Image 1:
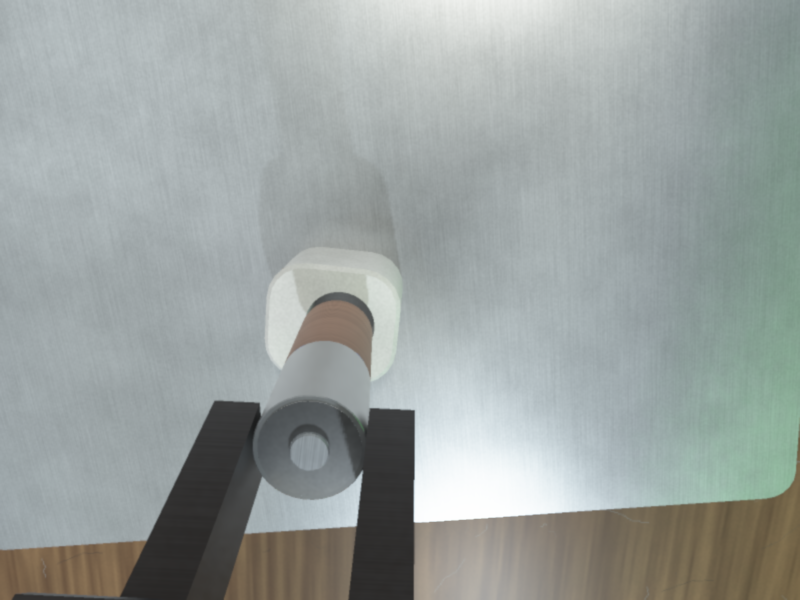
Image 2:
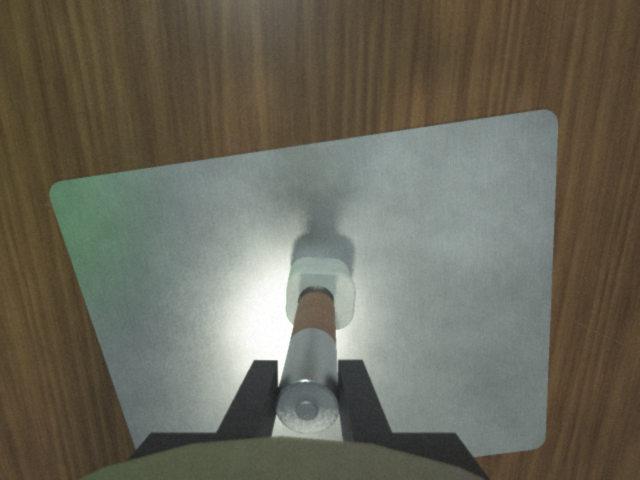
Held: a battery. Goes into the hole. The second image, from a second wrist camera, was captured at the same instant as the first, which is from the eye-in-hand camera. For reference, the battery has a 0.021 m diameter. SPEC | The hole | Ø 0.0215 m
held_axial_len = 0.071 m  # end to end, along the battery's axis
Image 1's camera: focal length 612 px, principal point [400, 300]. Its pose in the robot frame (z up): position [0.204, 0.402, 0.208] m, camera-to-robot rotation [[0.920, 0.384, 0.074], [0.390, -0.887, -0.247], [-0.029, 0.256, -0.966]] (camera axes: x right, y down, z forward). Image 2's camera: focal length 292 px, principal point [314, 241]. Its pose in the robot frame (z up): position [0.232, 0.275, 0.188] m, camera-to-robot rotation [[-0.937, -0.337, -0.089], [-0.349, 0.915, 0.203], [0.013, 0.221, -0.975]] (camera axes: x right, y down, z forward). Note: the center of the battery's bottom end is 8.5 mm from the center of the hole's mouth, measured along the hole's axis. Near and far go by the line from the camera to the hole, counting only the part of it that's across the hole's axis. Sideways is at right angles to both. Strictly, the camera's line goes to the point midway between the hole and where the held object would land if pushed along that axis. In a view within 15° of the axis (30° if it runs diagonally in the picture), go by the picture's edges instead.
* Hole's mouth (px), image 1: [339, 325]
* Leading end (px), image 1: [336, 334]
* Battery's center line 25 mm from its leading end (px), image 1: [329, 364]
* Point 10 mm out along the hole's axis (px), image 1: [335, 336]
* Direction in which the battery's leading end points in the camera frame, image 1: [-0.03, -0.24, 0.97]
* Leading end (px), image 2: [316, 308]
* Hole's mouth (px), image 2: [316, 302]
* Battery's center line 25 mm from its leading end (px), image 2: [313, 333]
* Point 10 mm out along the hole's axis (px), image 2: [316, 310]
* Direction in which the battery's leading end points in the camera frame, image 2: [0.05, -0.24, 0.97]
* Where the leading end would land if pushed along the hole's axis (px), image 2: [315, 302]
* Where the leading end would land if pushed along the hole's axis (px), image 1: [340, 326]
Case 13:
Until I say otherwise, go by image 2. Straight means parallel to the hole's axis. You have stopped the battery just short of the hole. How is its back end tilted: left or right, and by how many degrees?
Left, 3°
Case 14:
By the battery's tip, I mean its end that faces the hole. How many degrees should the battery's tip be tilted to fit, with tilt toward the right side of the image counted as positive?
-3°
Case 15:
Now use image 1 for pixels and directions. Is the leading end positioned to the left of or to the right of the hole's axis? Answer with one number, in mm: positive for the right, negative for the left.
0.2
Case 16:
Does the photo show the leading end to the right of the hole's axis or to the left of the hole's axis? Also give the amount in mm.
0.2 mm right
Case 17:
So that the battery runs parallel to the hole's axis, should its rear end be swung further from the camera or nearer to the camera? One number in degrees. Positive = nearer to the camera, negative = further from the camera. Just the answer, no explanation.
-2
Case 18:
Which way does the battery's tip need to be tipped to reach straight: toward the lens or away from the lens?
Toward the lens, by 2°.
